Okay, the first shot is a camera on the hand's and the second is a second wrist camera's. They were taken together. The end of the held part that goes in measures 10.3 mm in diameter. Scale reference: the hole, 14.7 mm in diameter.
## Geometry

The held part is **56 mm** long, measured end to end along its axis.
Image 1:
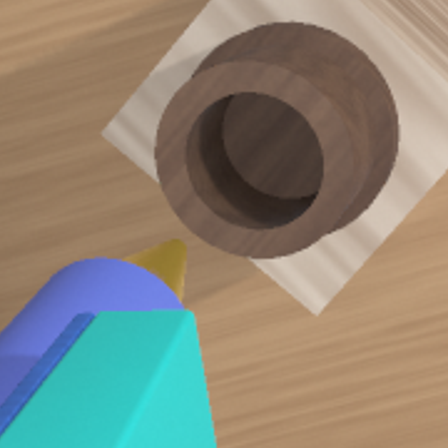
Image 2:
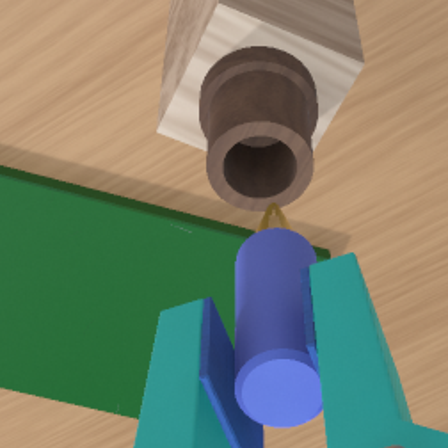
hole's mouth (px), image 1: (254, 162)
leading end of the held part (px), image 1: (176, 248)
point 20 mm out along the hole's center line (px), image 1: (215, 194)
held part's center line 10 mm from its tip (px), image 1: (147, 286)
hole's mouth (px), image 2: (259, 167)
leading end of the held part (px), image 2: (273, 208)
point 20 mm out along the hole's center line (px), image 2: (261, 227)
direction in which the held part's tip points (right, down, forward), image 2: [0.03, -0.48, 0.88]
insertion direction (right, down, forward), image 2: [0.02, -0.60, 0.80]
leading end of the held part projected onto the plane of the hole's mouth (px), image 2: (270, 142)
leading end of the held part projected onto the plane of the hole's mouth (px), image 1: (223, 207)
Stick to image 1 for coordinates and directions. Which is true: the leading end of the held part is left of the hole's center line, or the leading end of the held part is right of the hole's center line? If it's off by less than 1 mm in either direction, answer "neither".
left
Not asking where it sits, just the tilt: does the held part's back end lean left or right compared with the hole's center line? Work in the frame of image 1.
left
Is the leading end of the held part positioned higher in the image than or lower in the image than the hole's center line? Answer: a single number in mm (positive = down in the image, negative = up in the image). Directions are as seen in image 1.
4.8
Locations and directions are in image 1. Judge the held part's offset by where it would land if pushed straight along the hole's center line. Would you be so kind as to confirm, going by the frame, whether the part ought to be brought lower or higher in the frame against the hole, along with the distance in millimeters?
Higher, 4.8 mm
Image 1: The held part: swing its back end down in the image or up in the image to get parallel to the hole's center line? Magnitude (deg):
up, 8 degrees
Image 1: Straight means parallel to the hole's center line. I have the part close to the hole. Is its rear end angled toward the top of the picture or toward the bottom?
Bottom
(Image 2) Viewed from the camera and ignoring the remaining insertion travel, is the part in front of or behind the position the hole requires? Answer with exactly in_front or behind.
in_front
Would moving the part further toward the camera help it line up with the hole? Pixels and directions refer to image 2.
No
